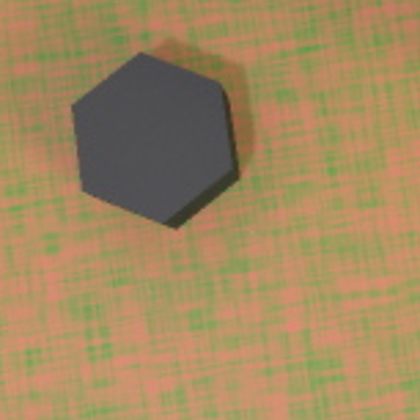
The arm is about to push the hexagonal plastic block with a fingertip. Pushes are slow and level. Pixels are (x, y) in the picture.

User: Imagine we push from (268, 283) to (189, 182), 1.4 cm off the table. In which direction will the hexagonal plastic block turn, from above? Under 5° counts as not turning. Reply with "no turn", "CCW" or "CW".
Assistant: no turn
